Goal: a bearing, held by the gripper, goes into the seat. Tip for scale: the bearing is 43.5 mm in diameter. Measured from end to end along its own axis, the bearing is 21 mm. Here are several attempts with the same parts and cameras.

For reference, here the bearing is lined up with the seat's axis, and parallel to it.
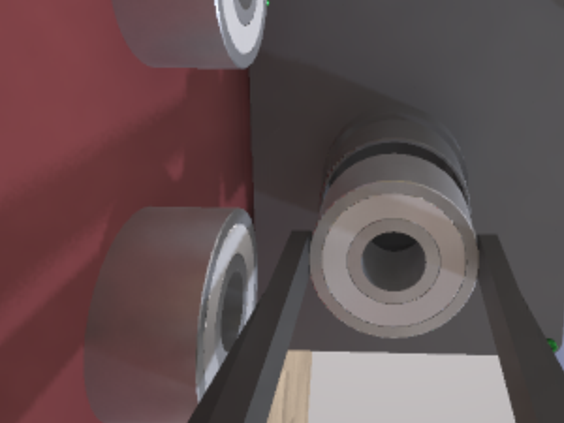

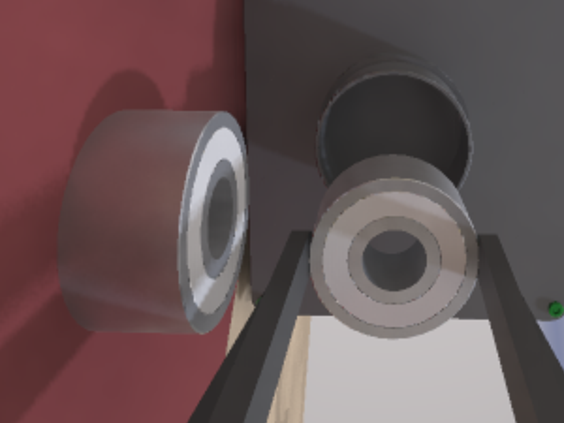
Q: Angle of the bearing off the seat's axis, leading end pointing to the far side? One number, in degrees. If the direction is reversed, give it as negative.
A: 0
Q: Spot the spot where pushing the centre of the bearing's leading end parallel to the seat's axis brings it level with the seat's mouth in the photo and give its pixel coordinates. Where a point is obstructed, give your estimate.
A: (392, 219)
